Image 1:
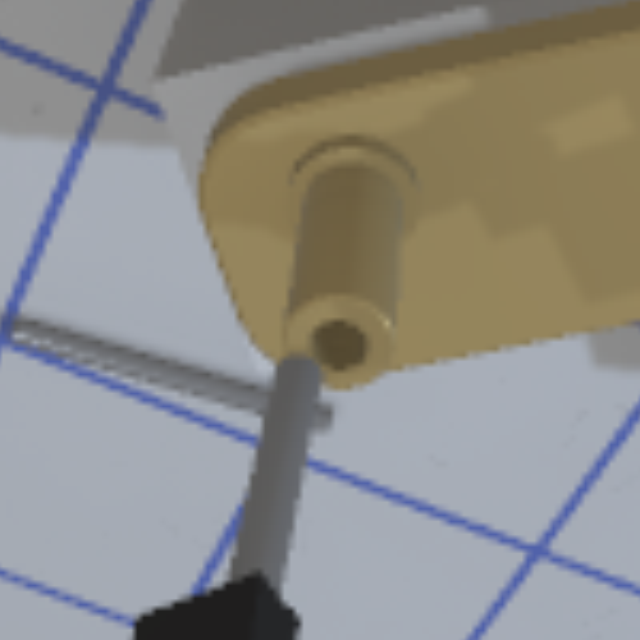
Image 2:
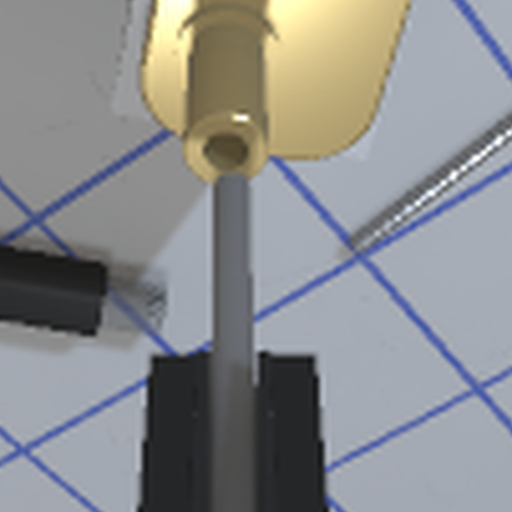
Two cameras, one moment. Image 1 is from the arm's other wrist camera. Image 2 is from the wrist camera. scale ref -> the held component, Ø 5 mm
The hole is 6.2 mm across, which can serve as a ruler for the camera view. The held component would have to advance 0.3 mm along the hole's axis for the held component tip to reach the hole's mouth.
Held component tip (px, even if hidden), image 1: x=299, y=370
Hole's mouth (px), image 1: x=338, y=345
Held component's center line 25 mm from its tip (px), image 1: x=265, y=532
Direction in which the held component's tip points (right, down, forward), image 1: [0.06, -0.61, 0.79]
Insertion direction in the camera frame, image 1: [0.00, -0.58, 0.81]
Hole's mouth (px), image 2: x=225, y=151
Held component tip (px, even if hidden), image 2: x=232, y=183
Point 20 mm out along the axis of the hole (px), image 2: x=225, y=235
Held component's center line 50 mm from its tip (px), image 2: x=233, y=453
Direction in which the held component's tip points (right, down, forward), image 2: [0.00, -0.57, 0.82]
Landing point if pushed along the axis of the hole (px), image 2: x=232, y=182
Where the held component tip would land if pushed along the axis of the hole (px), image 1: x=299, y=369
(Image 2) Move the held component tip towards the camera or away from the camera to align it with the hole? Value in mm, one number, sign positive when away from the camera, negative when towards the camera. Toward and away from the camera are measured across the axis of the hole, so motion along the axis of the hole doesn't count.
-5.1
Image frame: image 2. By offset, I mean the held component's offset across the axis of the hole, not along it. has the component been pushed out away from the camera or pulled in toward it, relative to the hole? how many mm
pushed out away from the camera, 5.1 mm
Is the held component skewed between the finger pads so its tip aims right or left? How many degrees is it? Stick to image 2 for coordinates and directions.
0 degrees
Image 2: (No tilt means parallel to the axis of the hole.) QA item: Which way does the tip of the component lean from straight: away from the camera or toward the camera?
The tip leans 4° toward the camera.
